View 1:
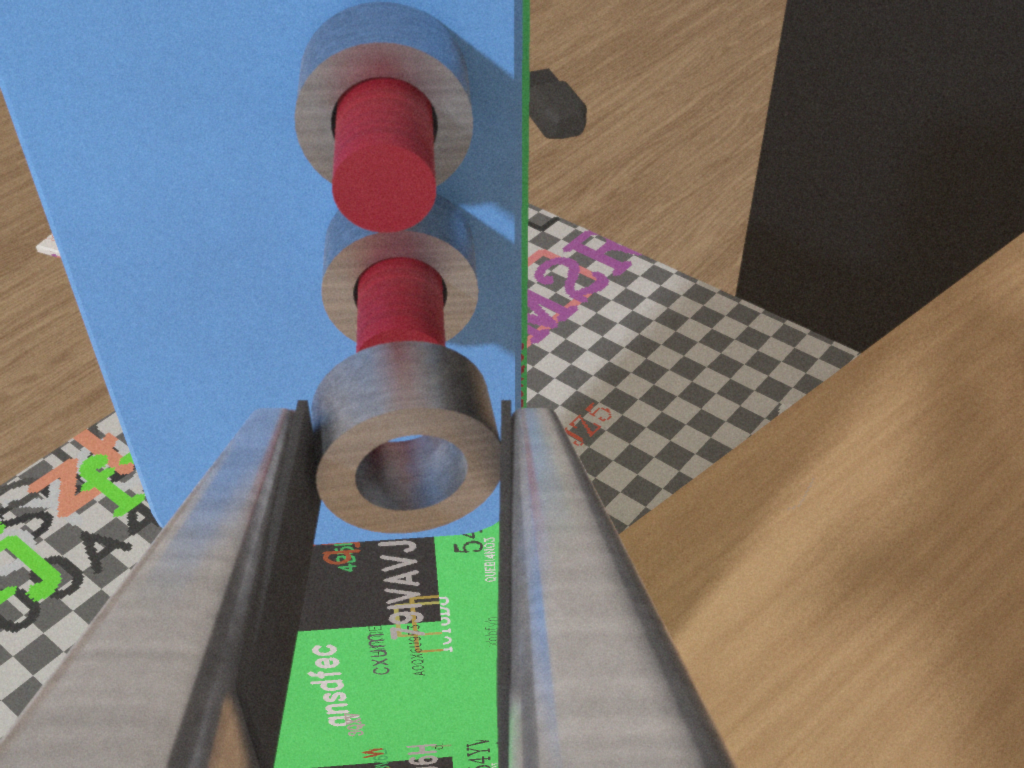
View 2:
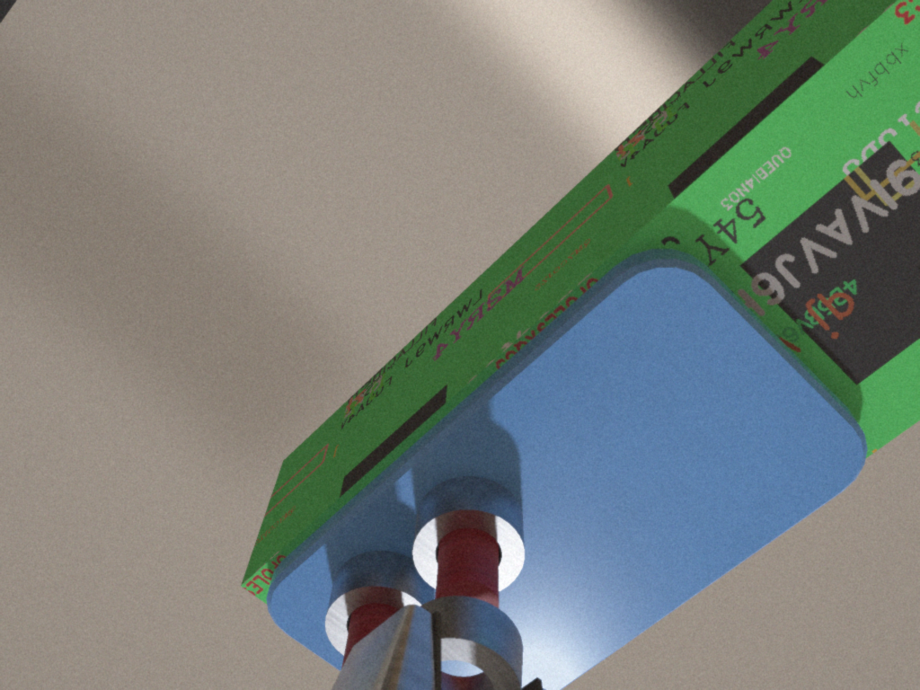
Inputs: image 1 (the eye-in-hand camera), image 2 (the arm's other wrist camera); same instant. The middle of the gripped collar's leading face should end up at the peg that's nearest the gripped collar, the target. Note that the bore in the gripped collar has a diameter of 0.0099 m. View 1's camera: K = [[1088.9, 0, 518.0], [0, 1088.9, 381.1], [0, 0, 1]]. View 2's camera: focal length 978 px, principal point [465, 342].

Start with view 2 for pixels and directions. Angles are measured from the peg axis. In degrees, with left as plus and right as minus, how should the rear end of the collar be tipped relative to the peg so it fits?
-3°

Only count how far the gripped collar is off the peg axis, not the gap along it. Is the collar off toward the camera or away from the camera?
away from the camera

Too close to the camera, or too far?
Too far.

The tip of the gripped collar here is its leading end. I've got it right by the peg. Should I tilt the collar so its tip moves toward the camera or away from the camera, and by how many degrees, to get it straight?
Tip toward the camera, 5°

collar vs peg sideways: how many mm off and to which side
0.6 mm, left

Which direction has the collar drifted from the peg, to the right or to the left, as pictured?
It has drifted to the left.
